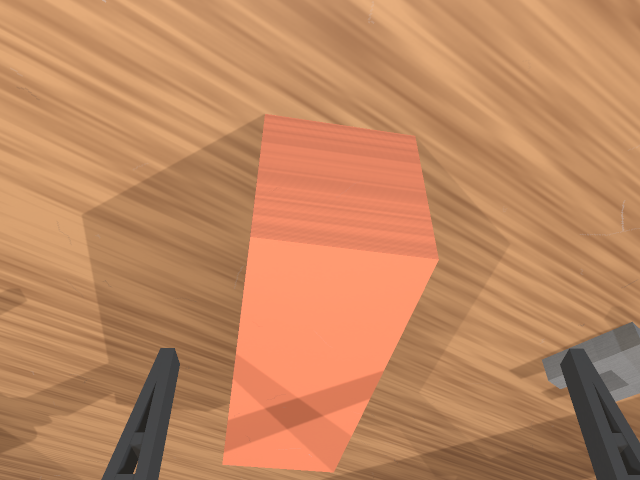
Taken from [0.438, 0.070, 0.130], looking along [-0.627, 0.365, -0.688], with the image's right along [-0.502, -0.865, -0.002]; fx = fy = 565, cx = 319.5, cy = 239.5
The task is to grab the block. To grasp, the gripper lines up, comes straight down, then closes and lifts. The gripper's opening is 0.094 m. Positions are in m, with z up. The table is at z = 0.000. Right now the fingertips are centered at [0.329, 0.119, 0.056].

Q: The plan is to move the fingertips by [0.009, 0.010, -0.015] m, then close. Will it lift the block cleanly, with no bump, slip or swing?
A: Yes

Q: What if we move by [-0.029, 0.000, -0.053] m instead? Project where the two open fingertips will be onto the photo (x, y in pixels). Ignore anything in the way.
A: [261, 261] and [538, 262]
